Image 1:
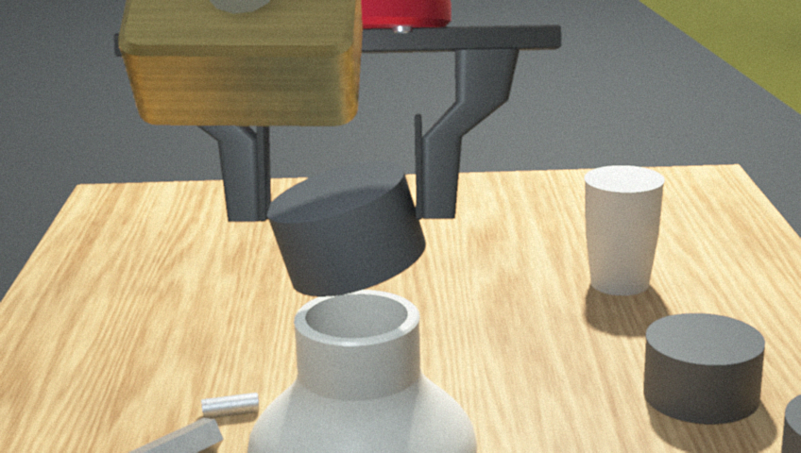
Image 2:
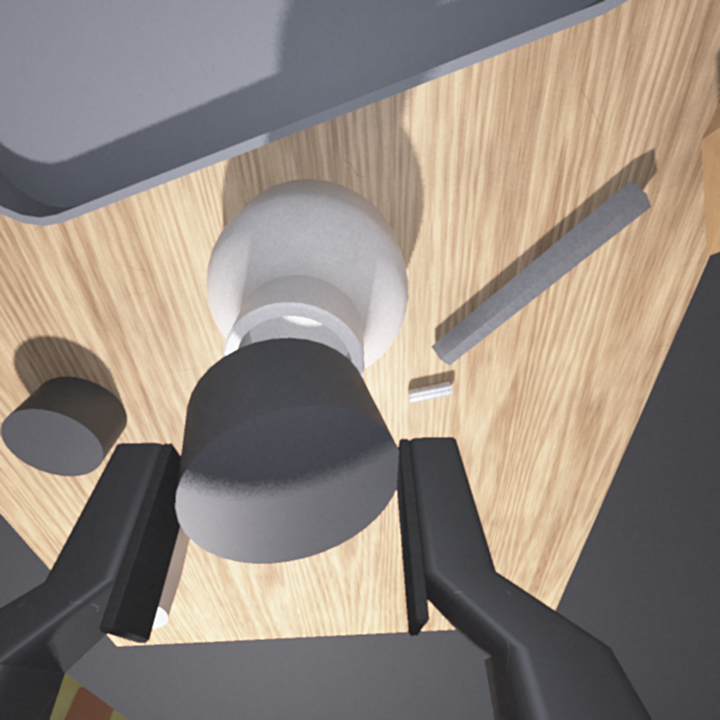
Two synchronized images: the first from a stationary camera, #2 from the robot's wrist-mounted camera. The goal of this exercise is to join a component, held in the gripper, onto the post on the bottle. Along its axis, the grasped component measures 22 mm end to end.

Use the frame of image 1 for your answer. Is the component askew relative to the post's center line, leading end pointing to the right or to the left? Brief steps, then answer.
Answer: Leading end at [359, 262]
20 mm back along its center line: [336, 196]
If it were straight, that would be at [356, 193]
The difference has a component of 19.7 px to the left
At about 3.8 px/mm, that's 19.7 / 3.8 = 5.2 mm
Its tail end leans asin(5.2 / 20) = 15° that way, so its leading end points to the right
Final answer: Right
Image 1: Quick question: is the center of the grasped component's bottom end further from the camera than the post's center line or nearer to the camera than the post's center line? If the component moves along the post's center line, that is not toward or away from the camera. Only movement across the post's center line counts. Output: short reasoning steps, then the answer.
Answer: Image 1: leading end at [359, 262], post at [356, 315]
Image 2: leading end at [282, 414], post at [294, 368]
Let g be the gap along the axis, d the offset away from image 1's camera, and s the offset to the right in image 1
s ≈ 1.2 mm
In image 1 it looks 13.9 mm out along the axis: 0.9 g + 0.43 d = 13.9
In image 2 it looks 10.4 mm out along the axis: 0.58 g + 0.77 d + 0.27 s = 10.4
Solving: g = 14.4 mm, d = 2.3 mm
Final answer: Further
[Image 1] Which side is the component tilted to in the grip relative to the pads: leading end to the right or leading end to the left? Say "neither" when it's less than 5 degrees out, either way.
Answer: Right
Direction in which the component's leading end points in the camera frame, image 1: [0.28, 0.89, 0.35]
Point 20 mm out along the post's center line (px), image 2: [282, 424]
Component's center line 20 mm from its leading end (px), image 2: [296, 487]
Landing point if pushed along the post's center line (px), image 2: [291, 375]
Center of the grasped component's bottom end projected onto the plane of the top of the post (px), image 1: [361, 311]
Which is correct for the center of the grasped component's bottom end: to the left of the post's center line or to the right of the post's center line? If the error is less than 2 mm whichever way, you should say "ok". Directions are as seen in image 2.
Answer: ok
